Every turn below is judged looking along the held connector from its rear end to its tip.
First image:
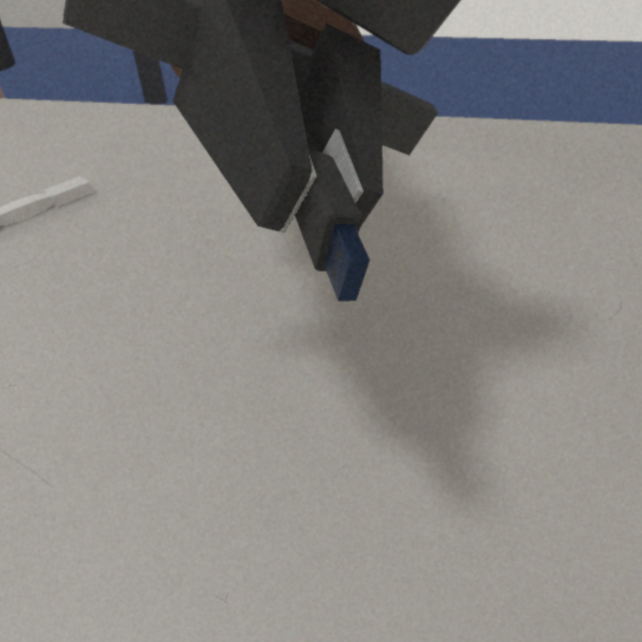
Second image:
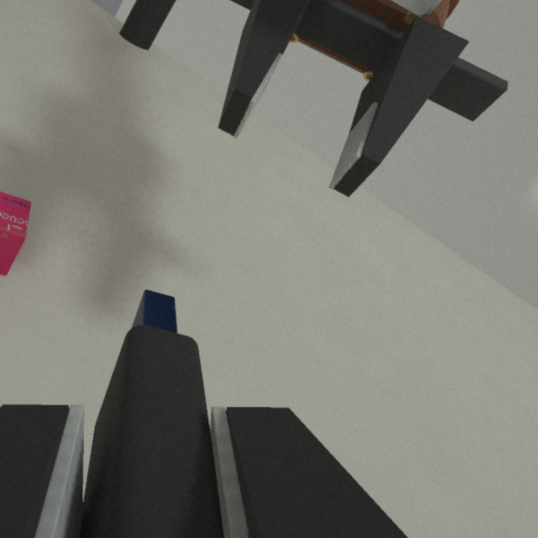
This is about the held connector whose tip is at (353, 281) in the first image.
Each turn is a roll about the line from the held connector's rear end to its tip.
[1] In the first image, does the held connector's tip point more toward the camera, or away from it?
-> toward
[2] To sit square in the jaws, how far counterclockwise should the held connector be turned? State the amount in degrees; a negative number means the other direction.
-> 15
